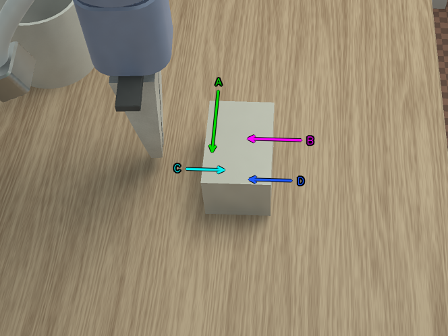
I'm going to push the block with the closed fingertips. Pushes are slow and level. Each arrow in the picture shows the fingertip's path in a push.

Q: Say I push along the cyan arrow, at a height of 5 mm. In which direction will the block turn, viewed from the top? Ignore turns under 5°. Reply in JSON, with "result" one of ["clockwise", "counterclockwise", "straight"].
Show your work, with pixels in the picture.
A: The push goes from (186, 168) to (223, 170).
In the picture, it goes mostly right.
The center of mass is at (239, 157). Projected to the push's height, it's at (240, 170).
The push's line passes through the center of mass.
Pushing right, through the center of mass, slides it with almost no turn.
Answer: {"result": "straight"}
